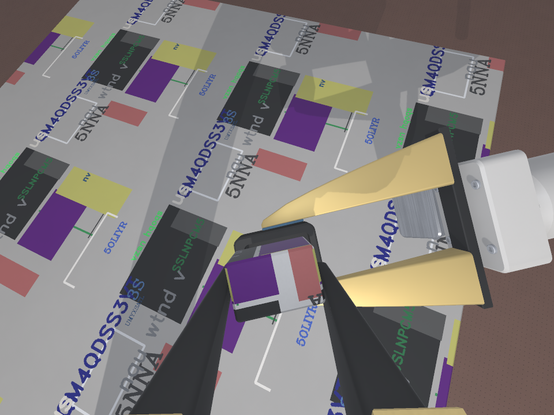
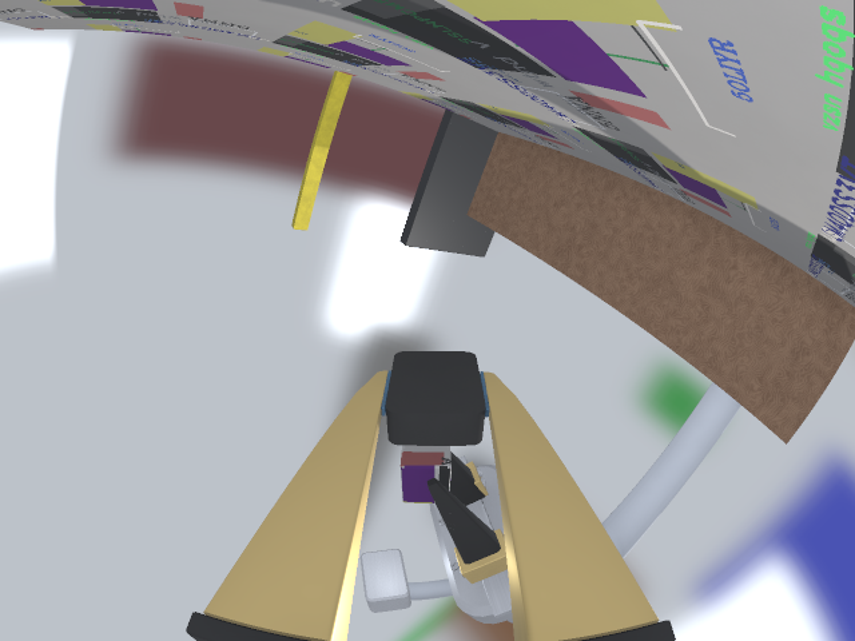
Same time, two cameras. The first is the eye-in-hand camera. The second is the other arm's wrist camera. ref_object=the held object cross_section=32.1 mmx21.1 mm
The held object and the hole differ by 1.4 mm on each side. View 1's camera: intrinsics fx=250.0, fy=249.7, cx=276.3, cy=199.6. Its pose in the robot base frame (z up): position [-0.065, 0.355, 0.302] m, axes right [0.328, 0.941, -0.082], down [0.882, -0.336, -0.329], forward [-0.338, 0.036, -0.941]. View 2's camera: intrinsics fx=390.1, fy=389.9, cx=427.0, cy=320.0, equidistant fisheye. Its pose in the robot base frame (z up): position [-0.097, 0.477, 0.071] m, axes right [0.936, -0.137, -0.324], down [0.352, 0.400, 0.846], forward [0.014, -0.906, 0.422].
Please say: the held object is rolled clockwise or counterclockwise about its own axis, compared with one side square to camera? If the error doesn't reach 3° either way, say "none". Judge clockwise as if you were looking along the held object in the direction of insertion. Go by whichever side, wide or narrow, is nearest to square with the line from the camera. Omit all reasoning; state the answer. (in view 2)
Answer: none
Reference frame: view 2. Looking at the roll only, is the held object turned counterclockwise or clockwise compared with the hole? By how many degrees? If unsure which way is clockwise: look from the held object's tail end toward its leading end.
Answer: 0°
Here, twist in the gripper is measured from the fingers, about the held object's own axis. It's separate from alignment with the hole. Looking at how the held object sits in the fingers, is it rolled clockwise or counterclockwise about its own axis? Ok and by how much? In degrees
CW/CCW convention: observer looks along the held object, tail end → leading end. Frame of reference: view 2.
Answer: 11° counterclockwise
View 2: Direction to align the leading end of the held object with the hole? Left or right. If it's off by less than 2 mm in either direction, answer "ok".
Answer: Right
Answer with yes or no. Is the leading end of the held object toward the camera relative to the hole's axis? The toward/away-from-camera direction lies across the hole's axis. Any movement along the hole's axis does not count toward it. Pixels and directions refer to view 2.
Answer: No
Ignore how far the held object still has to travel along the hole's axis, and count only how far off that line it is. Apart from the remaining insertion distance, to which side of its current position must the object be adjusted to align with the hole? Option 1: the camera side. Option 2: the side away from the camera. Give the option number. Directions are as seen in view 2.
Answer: 1
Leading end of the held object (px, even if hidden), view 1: (274, 266)
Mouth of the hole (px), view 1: (280, 260)
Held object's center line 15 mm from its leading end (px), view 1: (274, 276)
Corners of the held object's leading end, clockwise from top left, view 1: (236, 252), (302, 238), (311, 280), (245, 295)
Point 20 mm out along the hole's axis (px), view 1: (282, 270)
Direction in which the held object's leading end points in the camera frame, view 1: [-0.02, 0.02, 1.00]
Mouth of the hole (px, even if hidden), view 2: (432, 412)
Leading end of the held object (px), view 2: (426, 441)
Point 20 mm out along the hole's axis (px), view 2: (431, 447)
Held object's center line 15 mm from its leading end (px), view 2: (426, 464)
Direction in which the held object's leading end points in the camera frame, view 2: [0.00, -0.91, -0.41]
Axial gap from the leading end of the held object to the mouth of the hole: 19 mm
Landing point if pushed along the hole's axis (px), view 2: (426, 407)
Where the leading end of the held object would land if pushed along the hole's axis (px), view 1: (273, 257)
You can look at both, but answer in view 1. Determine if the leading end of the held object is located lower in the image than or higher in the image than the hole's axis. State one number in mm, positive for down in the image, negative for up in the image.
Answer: -2
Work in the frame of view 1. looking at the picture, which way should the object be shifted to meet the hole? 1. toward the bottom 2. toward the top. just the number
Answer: 1
